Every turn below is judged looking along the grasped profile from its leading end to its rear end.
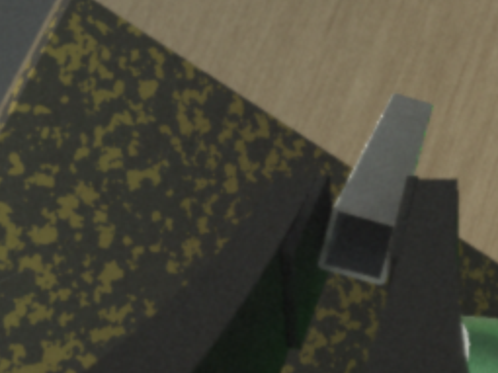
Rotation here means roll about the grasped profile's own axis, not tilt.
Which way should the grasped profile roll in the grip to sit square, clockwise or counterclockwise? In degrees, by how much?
Clockwise, 16.1°
